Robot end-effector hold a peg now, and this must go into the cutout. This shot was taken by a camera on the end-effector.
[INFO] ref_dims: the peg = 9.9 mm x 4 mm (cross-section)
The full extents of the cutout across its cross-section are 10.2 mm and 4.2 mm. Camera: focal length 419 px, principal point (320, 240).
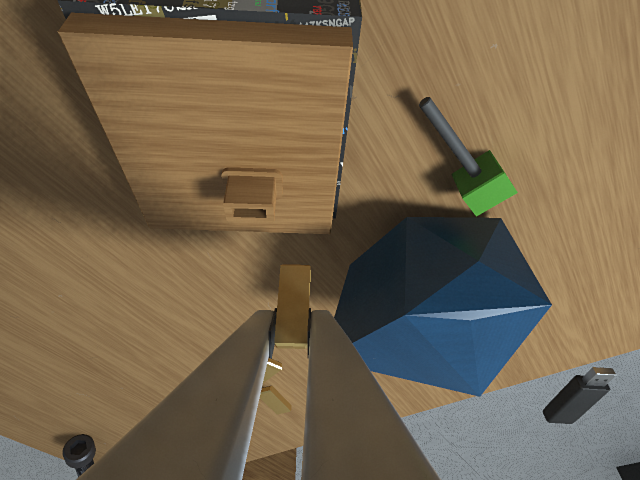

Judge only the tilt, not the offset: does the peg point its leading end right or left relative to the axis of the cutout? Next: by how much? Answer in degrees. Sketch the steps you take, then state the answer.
Leading end at (295, 266)
20 mm back along its center line: (292, 323)
If it were straight, that would be at (293, 321)
The difference has a component of 0.4 px left
At about 3.23 px/mm, that's 0.4 / 3.23 = 0.1 mm
Its rear end leans asin(0.1 / 20) = 0° that way
Answer: 0°
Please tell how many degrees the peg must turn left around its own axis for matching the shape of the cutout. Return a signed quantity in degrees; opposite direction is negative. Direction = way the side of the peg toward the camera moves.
-3
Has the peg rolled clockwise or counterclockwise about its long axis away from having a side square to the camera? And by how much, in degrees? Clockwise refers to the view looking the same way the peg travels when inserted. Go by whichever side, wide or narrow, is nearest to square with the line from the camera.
Counterclockwise, 4°
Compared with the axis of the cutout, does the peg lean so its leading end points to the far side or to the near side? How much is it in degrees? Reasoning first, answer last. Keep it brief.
If it were straight, the peg would be seen about 58° from end-on
It's seen about 63° from end-on
Its rear end leans 63 - 58 = 5° to the far side, so its leading end points to the near side
Answer: Near side, 5°
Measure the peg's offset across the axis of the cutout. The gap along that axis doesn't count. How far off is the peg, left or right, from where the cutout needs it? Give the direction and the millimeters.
16.1 mm right
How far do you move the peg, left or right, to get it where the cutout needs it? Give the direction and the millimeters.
16.1 mm left
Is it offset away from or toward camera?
Away
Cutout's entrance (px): (249, 213)
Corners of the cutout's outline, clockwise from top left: (231, 208), (265, 209), (266, 218), (233, 216)
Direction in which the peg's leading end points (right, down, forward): [0.02, -0.86, 0.51]
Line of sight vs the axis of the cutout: 52°
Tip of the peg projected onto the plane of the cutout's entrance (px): (296, 251)
